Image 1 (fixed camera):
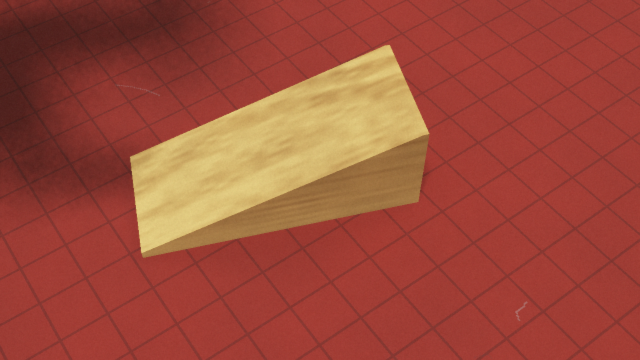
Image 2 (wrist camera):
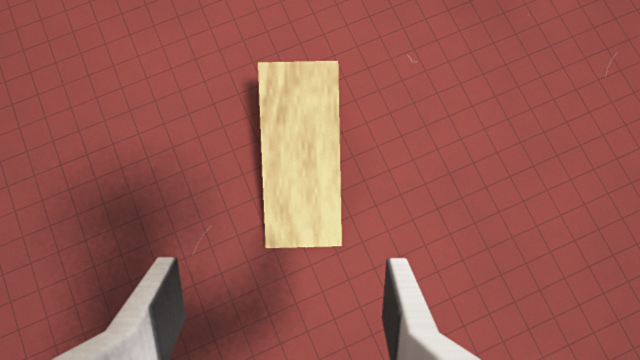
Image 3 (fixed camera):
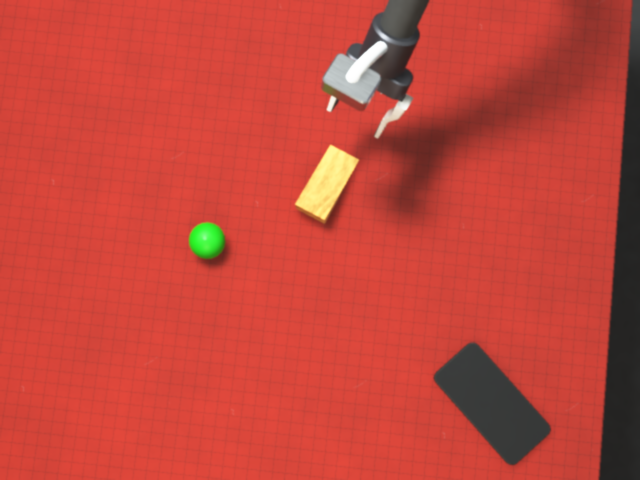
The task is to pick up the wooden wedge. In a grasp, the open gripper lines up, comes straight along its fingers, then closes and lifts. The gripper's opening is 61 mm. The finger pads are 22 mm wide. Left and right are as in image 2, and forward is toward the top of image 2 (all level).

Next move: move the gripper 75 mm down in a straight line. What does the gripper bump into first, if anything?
Nothing
